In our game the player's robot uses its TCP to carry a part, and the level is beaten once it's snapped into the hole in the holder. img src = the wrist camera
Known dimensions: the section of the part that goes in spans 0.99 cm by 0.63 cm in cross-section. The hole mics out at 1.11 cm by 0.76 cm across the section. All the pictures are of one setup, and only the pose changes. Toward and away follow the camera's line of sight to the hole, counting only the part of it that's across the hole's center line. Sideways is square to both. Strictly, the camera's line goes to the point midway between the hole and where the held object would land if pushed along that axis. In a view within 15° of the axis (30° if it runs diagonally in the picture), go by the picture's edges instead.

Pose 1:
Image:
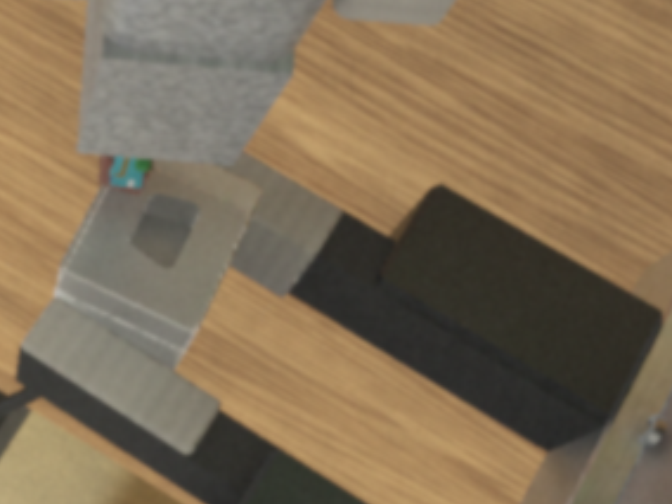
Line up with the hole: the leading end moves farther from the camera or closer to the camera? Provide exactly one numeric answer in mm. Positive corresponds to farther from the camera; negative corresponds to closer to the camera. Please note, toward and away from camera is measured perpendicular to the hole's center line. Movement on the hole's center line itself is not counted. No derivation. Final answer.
-7.5

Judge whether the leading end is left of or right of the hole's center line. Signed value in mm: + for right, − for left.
-8.6

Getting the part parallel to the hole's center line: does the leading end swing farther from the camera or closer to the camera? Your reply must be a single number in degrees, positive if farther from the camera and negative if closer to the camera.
-6

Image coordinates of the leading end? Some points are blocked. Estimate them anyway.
(121, 161)

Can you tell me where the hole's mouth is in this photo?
(163, 227)

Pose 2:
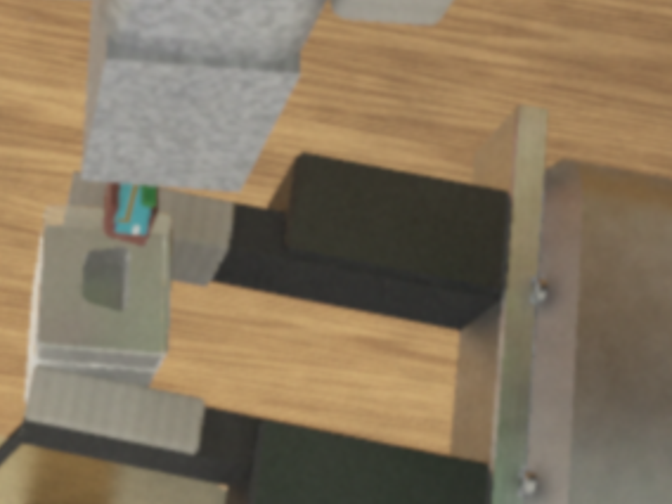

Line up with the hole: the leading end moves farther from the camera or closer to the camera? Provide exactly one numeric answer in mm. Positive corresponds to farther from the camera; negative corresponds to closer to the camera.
0.0

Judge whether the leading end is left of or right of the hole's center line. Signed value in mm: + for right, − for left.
0.0

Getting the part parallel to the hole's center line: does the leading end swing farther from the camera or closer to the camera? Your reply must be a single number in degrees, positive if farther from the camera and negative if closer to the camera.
0

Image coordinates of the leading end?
(125, 213)

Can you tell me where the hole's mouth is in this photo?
(106, 277)

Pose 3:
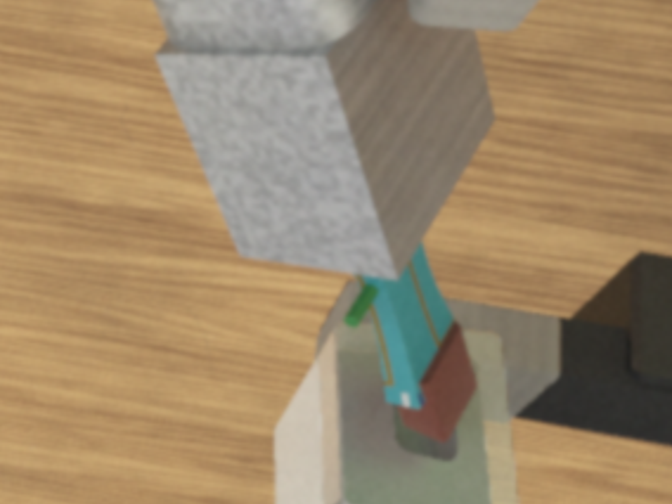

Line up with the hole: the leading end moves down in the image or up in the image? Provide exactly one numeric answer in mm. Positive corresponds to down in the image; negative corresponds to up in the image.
-0.2

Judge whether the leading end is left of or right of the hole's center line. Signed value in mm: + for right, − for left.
0.5

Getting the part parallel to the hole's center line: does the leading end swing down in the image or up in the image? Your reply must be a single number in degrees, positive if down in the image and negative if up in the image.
-23

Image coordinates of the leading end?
(438, 408)

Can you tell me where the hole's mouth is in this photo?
(424, 417)

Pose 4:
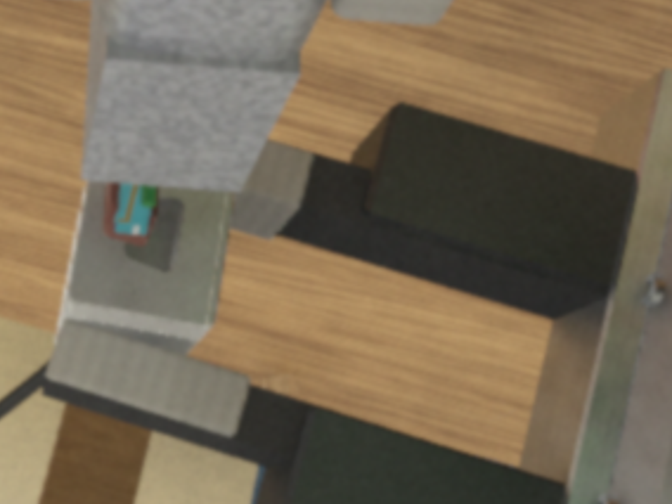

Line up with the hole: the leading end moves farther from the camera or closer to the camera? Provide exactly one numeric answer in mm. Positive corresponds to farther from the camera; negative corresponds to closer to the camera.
-0.6

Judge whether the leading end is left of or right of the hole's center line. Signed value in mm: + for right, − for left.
-4.7

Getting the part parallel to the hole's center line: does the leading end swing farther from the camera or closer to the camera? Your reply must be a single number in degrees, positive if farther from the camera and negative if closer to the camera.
7

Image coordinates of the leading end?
(125, 213)

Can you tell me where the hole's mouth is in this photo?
(153, 231)

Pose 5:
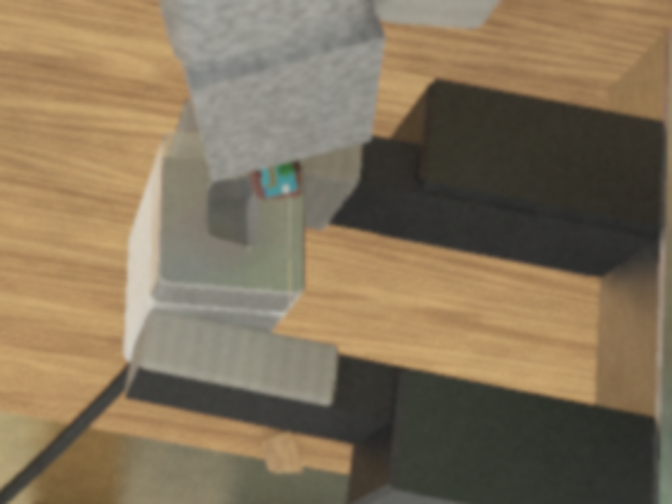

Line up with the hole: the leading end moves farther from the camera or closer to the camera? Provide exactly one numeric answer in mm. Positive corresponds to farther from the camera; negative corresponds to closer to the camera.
-4.4

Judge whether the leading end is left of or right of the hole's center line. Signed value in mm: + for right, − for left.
2.3

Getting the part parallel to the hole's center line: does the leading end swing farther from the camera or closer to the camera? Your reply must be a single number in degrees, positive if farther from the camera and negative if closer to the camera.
-12

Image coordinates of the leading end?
(271, 170)

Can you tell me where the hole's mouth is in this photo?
(232, 210)

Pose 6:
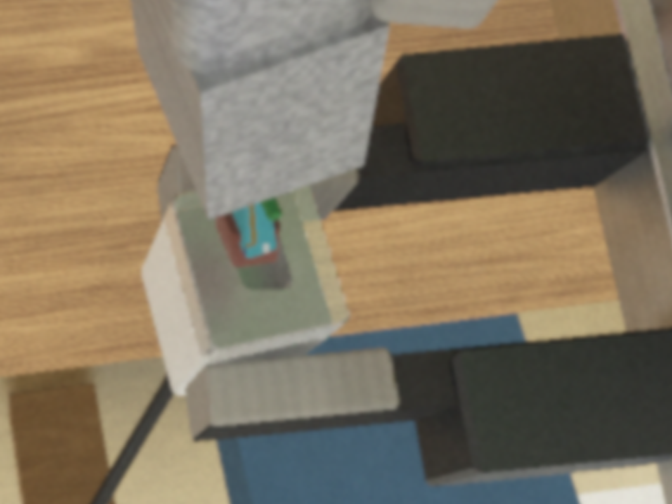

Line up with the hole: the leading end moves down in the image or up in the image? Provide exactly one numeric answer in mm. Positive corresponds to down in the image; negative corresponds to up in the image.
-0.5

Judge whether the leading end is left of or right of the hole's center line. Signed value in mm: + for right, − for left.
-4.5

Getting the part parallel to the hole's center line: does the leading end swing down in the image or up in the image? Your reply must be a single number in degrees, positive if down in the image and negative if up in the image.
-9

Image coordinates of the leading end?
(245, 238)

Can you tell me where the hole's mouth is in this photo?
(260, 257)

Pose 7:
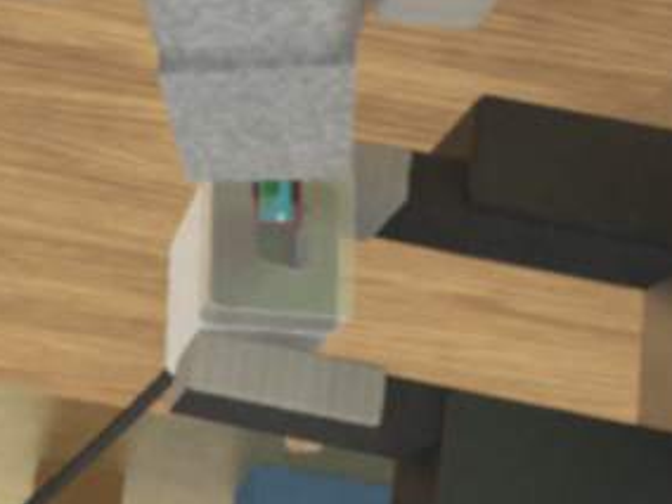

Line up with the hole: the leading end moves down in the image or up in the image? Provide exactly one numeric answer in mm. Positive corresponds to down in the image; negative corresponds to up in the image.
1.9

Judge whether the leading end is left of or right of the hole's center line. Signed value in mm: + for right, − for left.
-2.6

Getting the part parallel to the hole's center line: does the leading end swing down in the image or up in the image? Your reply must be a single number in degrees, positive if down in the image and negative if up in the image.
-1

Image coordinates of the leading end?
(278, 199)

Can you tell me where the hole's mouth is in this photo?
(283, 232)

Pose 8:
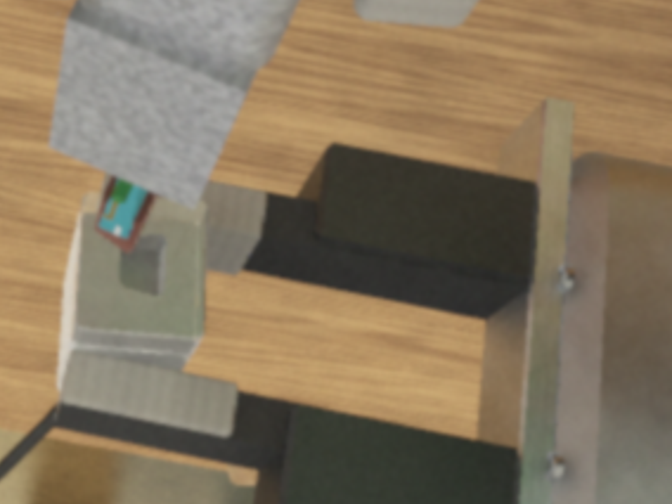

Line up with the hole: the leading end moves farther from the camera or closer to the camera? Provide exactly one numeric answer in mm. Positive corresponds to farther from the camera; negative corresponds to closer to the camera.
6.3

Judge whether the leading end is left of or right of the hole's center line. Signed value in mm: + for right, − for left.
-5.0

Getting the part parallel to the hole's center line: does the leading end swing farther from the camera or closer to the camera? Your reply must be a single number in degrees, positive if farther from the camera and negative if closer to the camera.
0

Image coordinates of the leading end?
(123, 217)

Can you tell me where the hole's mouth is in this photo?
(142, 263)
